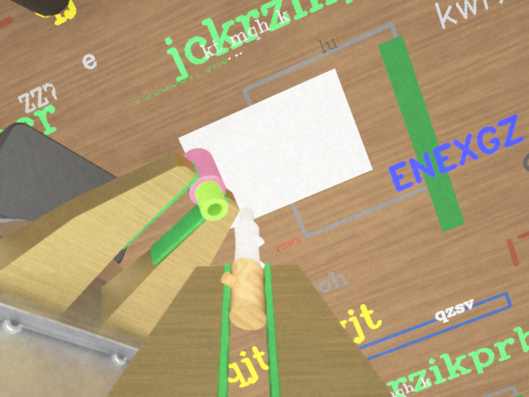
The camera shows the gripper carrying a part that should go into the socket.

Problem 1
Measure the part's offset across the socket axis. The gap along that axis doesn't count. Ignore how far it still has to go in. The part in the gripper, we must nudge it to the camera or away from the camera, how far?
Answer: To the camera, 2.8 mm.
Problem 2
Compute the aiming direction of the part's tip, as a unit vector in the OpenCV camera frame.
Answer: [-0.02, -0.56, 0.83]
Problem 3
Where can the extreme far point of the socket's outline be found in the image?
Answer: (217, 215)
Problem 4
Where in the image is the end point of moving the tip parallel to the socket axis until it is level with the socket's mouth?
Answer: (244, 206)
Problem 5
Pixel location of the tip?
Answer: (246, 212)
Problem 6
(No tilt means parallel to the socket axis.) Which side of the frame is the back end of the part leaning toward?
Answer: Left
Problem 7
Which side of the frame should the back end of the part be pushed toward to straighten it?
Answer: Right
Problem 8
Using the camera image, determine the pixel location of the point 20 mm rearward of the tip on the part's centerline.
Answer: (247, 266)
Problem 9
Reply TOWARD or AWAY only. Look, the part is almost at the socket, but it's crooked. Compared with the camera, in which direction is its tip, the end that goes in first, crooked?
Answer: AWAY
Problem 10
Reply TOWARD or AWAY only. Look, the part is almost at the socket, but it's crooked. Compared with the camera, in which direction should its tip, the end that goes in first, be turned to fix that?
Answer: TOWARD
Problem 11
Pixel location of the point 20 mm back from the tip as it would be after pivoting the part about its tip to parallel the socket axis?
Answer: (272, 266)
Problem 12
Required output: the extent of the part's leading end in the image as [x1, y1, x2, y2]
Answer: [239, 206, 253, 217]
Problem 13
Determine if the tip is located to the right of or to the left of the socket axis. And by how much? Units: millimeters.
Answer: Right, 7.3 mm
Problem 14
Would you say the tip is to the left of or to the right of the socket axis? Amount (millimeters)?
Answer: Right, 7.3 mm
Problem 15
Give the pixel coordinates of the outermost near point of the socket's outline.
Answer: (212, 204)
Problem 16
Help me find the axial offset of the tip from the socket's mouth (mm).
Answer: 2.5 mm
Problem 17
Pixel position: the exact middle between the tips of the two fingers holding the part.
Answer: (247, 275)
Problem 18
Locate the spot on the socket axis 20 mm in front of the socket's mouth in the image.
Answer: (235, 263)
